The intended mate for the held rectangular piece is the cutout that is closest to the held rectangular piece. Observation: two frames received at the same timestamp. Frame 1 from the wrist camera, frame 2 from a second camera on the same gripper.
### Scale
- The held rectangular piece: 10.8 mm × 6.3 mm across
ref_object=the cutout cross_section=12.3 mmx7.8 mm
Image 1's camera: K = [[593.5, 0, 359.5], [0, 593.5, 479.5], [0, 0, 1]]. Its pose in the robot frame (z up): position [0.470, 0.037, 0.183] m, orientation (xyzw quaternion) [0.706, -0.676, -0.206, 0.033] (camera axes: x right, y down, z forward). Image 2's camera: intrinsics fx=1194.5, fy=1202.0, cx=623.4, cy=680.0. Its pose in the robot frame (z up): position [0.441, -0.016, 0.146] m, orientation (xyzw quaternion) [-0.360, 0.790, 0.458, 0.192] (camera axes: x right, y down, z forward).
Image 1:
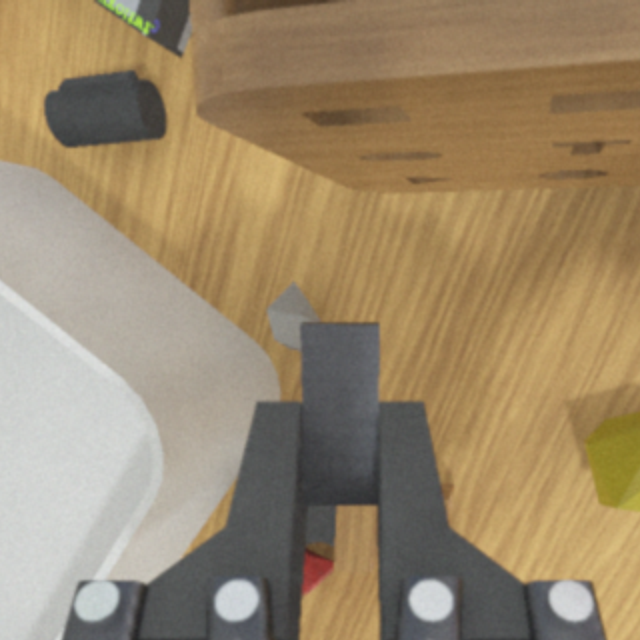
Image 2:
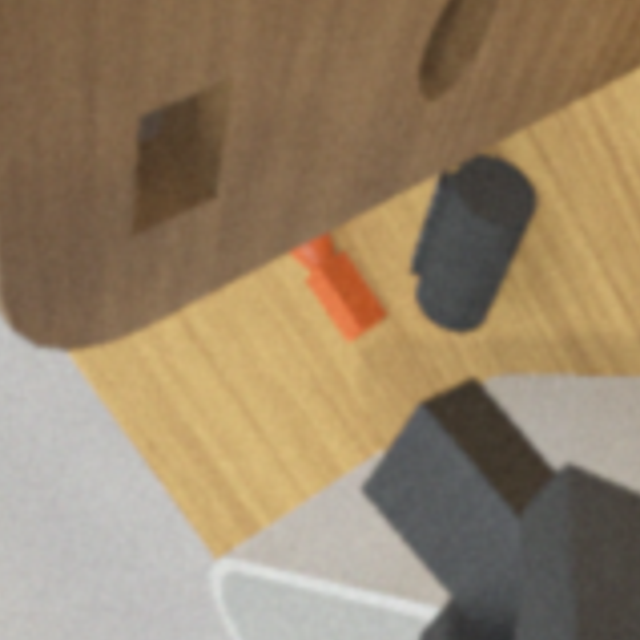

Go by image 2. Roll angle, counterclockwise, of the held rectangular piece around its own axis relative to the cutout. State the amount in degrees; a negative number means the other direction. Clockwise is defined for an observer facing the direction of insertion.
-14.3

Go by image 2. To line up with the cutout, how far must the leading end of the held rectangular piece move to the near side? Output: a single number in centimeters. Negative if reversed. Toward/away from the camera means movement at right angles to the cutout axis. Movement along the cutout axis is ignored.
+0.29

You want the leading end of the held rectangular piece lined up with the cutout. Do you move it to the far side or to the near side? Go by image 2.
near side

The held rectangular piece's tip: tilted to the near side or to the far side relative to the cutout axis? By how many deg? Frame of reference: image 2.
far side, 0.8 deg

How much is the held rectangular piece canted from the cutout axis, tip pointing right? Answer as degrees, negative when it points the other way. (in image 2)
+1.3
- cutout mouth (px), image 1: (357,117)
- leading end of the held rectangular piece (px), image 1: (340,323)
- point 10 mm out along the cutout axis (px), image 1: (357,206)
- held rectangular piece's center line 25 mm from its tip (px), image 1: (341,492)
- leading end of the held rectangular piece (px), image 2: (416,433)
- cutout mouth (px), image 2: (180,160)
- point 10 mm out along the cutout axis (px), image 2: (276,267)
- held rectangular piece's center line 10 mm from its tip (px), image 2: (504,537)
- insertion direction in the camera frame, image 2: [-0.67, -0.74, -0.03]
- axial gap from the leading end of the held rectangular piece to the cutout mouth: 2.46 cm
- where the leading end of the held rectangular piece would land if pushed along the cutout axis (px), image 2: (191,180)
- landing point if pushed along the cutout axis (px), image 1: (338,120)

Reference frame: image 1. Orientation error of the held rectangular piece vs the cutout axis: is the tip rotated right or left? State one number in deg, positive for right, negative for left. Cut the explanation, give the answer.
+0.4

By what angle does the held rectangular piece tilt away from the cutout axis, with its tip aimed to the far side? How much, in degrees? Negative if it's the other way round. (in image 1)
+1.5

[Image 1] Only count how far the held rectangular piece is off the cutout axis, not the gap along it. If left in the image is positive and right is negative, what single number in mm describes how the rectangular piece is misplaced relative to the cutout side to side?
+2.3 mm
